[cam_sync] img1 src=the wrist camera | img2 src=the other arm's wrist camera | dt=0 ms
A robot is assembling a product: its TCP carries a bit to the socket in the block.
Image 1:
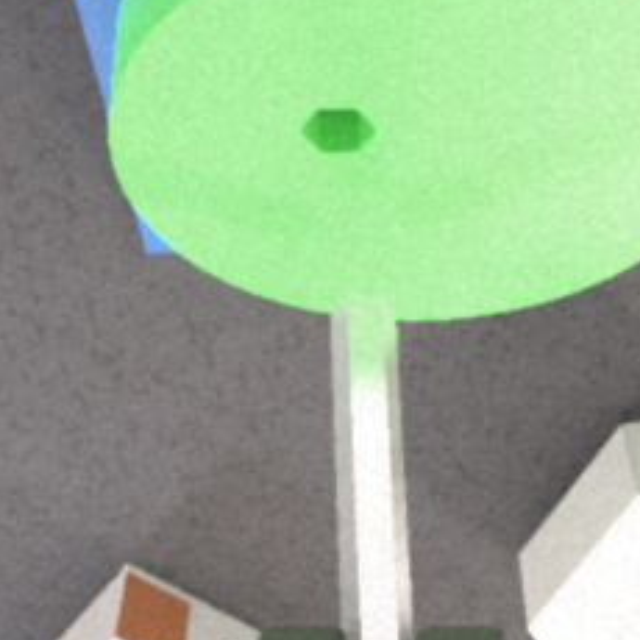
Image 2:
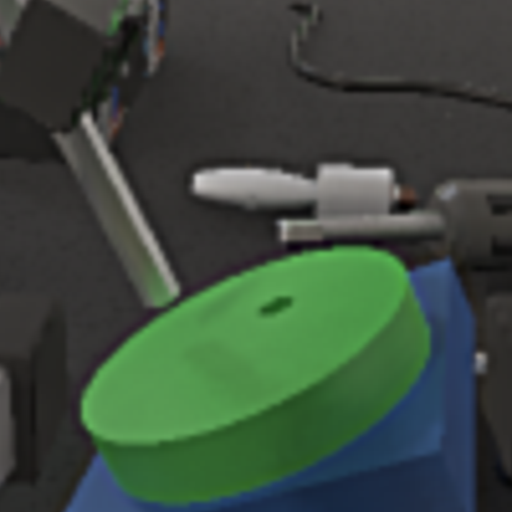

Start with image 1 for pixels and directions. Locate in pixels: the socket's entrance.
(338, 131)
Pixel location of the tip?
(362, 306)
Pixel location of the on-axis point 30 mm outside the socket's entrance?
(337, 398)
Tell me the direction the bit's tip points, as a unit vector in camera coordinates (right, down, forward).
[-0.04, -0.93, 0.37]
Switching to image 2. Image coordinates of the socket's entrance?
(276, 306)
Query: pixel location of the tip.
(163, 300)
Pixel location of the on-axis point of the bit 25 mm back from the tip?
(103, 185)
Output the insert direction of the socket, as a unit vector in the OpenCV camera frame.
[0.39, 0.88, 0.27]
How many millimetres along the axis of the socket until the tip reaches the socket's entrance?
8.9 mm
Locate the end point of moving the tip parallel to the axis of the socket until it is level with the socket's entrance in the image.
(183, 339)
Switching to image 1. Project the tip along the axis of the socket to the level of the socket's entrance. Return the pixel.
(362, 238)
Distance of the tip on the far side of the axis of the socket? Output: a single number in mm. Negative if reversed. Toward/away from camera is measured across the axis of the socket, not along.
19.2
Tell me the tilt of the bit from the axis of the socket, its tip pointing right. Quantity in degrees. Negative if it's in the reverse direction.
-2
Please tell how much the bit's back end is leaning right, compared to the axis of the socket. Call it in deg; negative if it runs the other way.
2
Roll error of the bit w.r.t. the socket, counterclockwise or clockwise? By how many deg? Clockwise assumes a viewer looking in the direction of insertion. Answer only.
4° clockwise
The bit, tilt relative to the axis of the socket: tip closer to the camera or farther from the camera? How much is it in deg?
1° closer
